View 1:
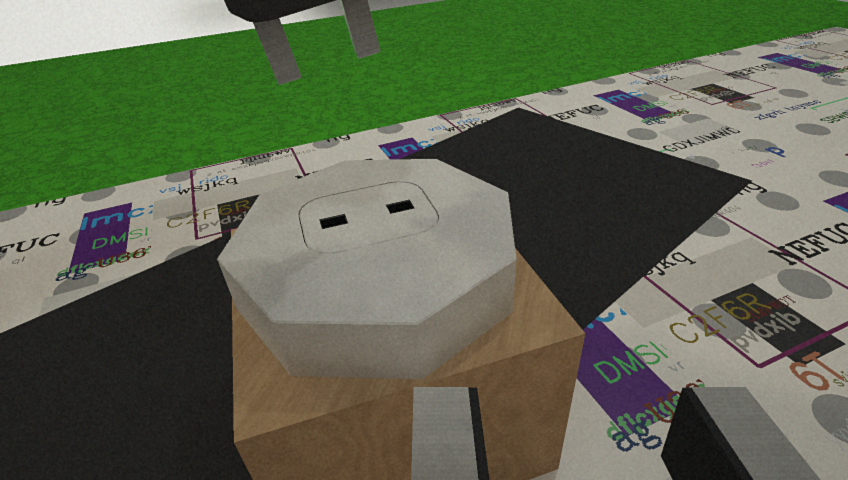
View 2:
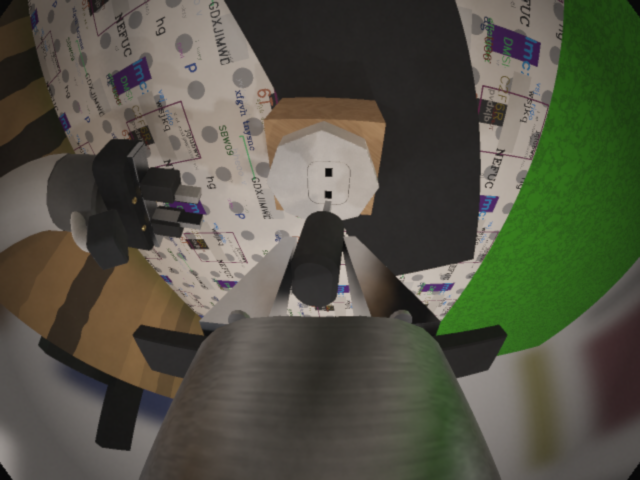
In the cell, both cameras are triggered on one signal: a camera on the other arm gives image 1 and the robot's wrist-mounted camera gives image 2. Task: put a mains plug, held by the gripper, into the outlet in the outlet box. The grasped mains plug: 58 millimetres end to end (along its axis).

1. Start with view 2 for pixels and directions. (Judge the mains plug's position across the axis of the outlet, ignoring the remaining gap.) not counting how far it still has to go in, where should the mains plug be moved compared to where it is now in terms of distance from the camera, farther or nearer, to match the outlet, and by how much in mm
farther, 4 mm
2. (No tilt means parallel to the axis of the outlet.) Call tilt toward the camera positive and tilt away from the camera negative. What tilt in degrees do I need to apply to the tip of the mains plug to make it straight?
+9°
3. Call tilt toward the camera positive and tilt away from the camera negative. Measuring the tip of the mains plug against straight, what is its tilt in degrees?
-9°
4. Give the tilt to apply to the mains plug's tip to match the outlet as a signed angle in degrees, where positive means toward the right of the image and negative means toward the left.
-4°
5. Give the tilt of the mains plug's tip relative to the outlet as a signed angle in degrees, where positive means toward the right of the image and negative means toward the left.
+4°
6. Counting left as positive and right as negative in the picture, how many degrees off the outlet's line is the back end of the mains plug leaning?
4°
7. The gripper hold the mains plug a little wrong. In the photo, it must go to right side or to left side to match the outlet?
Left side
